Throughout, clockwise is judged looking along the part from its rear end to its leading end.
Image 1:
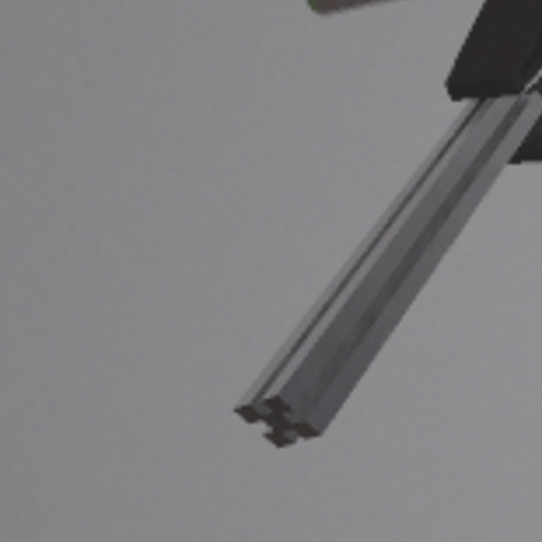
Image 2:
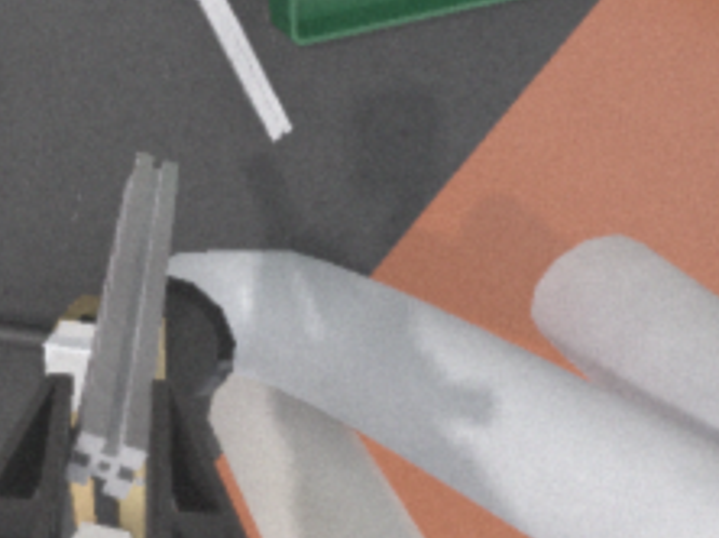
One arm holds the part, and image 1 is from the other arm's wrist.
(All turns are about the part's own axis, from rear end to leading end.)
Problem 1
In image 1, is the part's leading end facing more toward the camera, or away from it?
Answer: toward
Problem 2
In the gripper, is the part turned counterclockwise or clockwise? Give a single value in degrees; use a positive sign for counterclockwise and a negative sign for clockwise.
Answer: -15.3
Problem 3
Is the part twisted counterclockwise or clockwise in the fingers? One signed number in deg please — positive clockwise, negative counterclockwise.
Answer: 15.3
